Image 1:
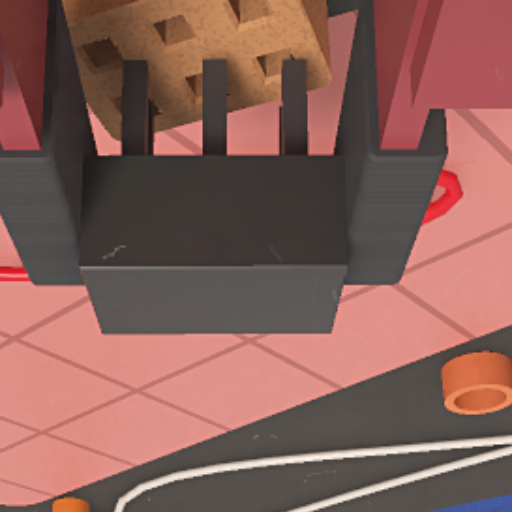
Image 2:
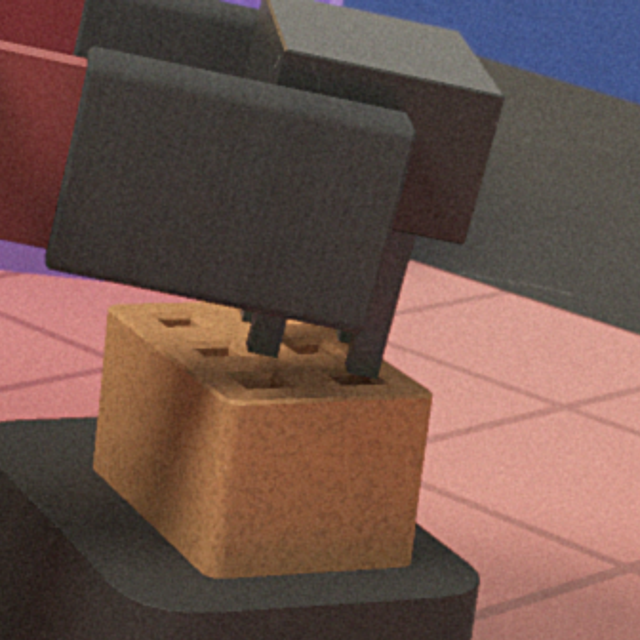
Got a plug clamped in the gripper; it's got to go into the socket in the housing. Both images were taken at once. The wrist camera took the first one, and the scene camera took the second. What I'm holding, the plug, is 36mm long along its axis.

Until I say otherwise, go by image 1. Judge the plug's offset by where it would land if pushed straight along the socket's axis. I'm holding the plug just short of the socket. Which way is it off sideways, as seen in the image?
Right.
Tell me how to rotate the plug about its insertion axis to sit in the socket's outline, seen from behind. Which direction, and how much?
Counterclockwise, 21 degrees
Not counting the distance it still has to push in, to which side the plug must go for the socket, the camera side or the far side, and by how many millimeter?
To the camera side, 4.7 mm.
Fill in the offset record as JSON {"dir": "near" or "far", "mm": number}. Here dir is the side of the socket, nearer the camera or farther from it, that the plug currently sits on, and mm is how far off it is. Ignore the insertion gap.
{"dir": "far", "mm": 4.7}
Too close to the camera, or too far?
Too far.
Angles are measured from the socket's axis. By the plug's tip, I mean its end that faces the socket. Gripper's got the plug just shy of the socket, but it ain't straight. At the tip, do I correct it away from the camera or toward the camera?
Away
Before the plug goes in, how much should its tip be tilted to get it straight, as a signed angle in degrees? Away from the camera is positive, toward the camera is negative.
+7°
